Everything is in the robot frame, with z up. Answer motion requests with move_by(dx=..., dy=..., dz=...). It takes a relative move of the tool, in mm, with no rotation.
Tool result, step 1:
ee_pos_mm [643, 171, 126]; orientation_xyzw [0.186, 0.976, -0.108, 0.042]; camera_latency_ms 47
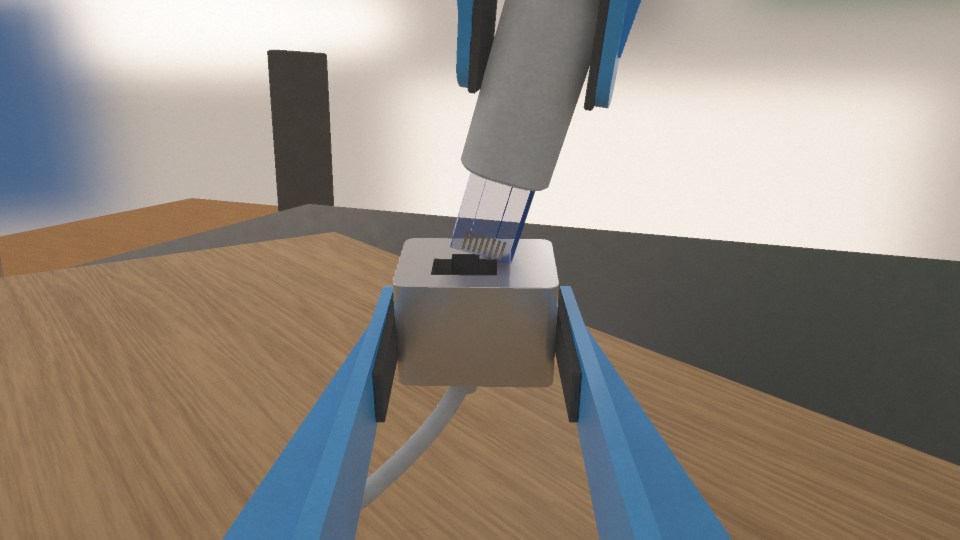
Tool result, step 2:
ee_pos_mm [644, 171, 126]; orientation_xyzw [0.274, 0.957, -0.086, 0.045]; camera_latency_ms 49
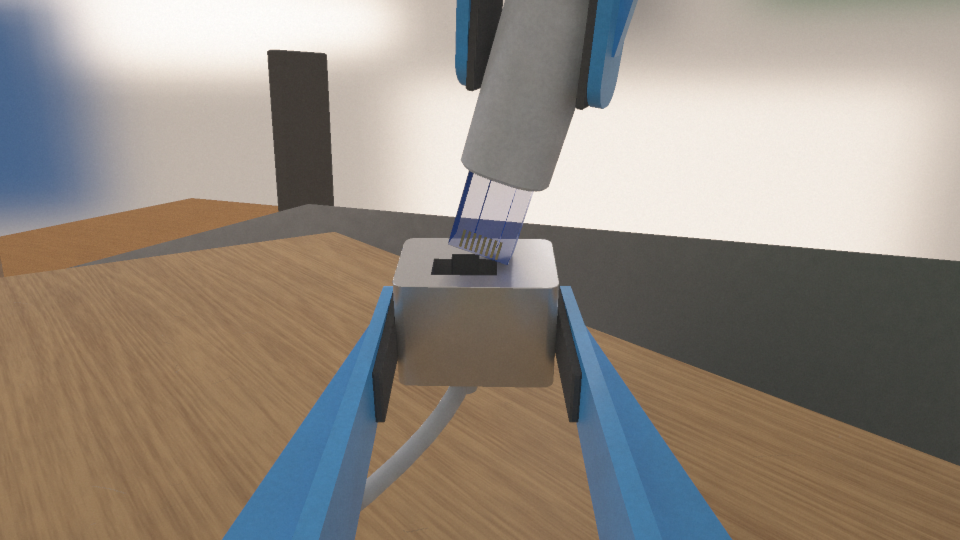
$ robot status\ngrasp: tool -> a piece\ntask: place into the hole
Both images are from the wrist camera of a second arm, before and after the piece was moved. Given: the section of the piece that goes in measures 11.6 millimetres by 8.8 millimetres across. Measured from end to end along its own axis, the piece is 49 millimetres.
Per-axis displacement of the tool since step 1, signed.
[1, 0, 0]
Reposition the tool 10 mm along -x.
move_by(dx=-10, dy=0, dz=0)
